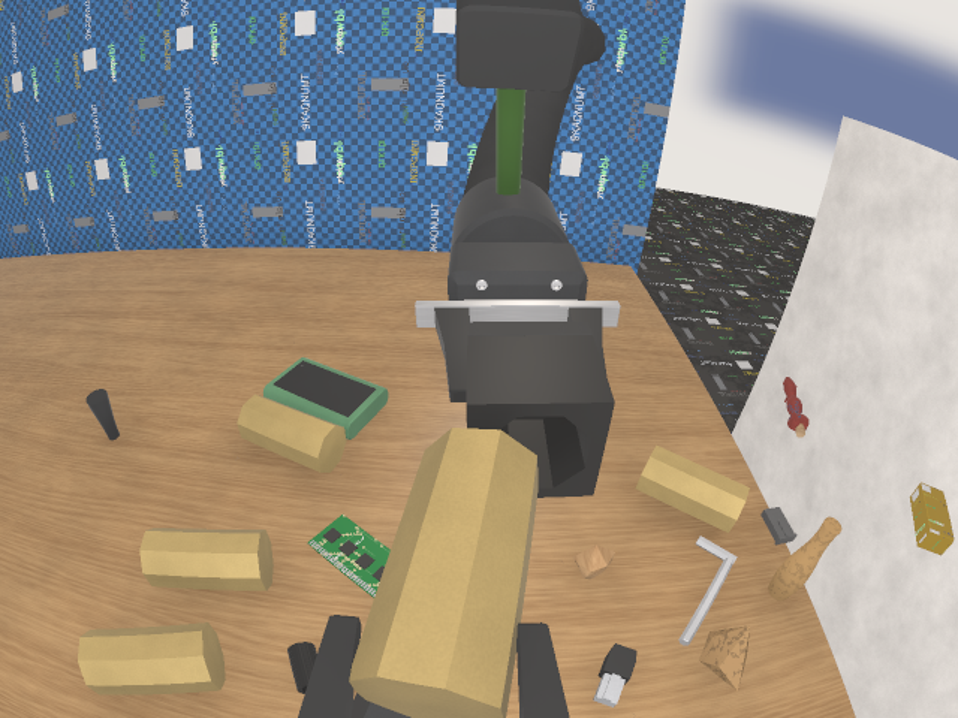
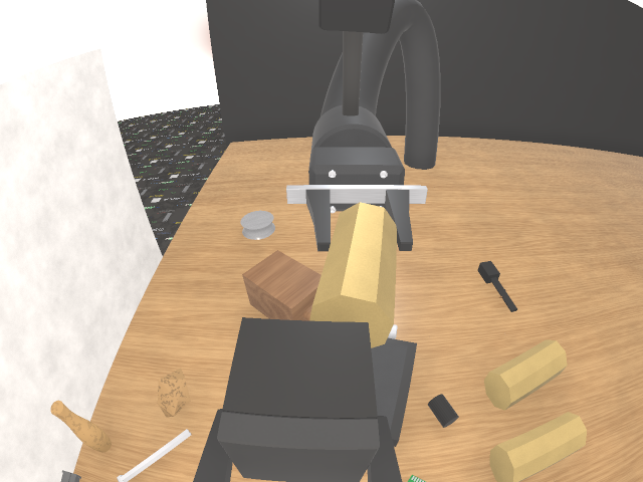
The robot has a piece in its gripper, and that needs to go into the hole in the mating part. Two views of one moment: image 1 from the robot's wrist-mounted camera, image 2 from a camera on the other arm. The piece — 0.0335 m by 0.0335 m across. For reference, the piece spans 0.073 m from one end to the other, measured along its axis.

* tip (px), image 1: (482, 469)
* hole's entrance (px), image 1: (536, 455)
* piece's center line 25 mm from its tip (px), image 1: (466, 536)
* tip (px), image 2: (349, 326)
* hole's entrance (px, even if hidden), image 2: (305, 356)
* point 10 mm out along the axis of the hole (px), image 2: (306, 336)
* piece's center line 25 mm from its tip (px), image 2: (356, 285)
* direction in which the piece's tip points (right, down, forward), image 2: [-0.19, 0.57, -0.80]
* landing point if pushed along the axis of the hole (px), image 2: (351, 348)
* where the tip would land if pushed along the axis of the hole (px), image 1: (481, 442)
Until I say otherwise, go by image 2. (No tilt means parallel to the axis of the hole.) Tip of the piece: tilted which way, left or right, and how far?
10.1° to the left
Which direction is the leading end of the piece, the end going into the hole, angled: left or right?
left
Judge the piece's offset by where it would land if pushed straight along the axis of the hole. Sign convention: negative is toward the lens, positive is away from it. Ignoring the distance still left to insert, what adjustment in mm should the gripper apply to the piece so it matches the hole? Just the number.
6
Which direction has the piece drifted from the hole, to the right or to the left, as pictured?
It has drifted to the right.
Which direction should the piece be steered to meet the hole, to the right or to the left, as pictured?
It should be steered to the left.
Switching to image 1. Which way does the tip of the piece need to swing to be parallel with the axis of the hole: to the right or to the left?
left
